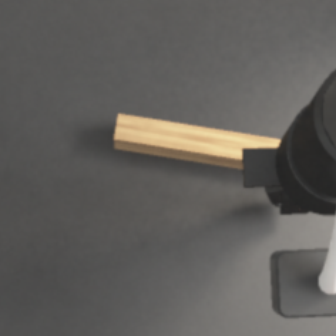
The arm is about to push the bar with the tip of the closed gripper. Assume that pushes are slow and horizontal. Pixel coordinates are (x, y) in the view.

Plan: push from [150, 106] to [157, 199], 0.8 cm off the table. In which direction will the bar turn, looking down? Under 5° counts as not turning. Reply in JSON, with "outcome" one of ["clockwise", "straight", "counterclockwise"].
{"outcome": "counterclockwise"}
